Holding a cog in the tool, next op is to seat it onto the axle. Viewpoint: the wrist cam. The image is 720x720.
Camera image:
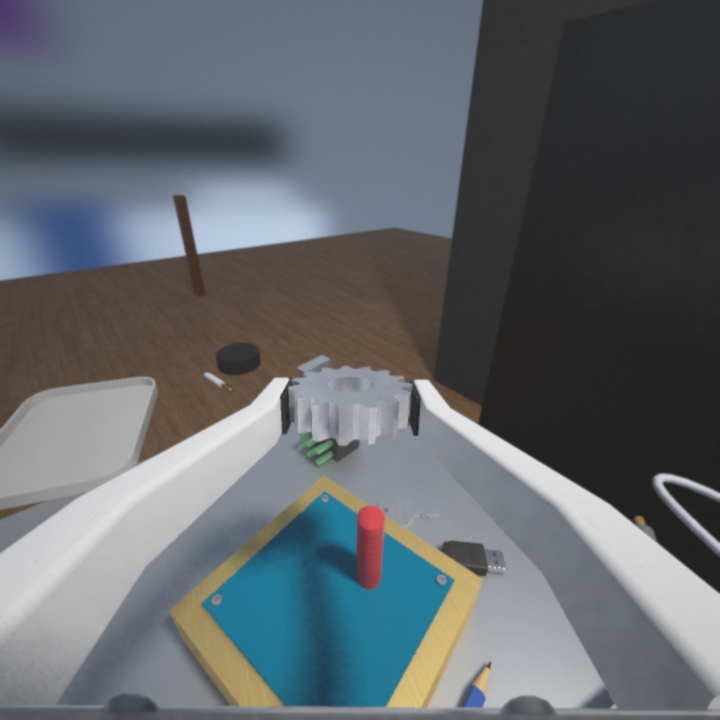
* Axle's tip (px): [370, 517]
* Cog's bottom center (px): [350, 415]
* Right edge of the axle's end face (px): [384, 517]
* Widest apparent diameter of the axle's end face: 28 px
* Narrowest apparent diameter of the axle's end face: 24 px
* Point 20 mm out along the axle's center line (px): [372, 487]
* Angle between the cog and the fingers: 90°
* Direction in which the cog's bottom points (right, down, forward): [-0.02, 0.96, 0.28]
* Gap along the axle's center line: 63 mm
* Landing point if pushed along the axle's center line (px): [350, 525]
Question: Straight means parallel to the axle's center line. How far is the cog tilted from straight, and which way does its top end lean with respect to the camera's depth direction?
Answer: 13 degrees, top end away from the camera
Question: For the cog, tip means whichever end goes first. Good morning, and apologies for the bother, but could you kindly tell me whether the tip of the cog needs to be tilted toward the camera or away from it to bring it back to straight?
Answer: Away
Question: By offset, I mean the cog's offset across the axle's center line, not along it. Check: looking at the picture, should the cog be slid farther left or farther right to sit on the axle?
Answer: Farther right
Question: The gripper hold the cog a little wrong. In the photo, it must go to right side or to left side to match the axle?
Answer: Right side
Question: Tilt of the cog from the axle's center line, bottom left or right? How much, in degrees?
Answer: 0°
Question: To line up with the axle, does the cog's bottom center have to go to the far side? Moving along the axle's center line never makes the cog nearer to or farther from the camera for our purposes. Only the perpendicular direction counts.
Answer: Yes
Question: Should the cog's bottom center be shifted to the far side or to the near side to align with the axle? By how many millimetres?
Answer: Far side, 5 mm
